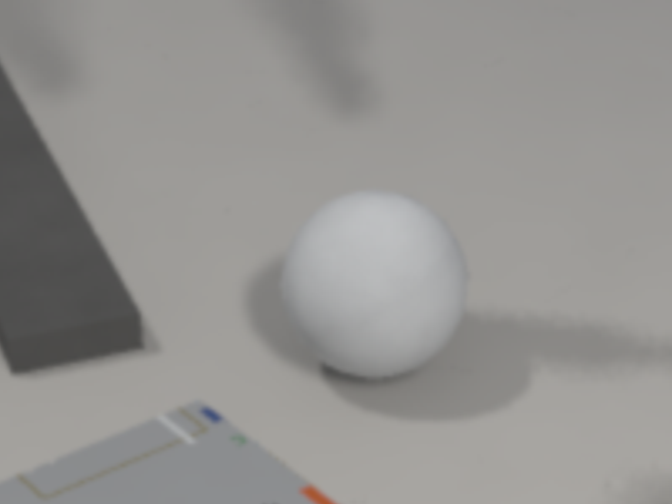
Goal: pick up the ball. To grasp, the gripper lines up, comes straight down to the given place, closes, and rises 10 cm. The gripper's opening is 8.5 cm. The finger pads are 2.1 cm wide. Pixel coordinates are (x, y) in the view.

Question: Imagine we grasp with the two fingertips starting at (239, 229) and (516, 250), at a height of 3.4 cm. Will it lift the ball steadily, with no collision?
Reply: Yes.
